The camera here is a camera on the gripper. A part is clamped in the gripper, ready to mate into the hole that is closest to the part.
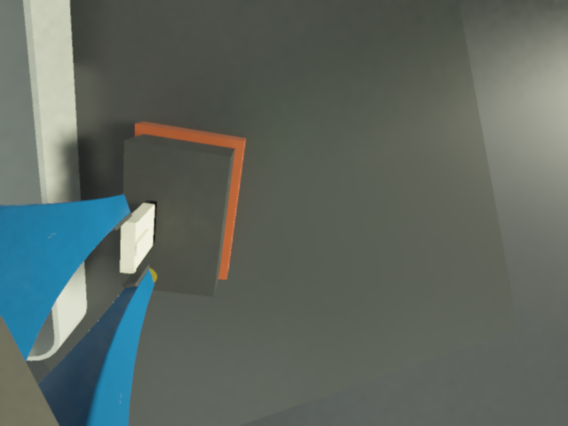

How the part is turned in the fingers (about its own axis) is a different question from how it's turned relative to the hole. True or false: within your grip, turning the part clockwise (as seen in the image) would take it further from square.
True
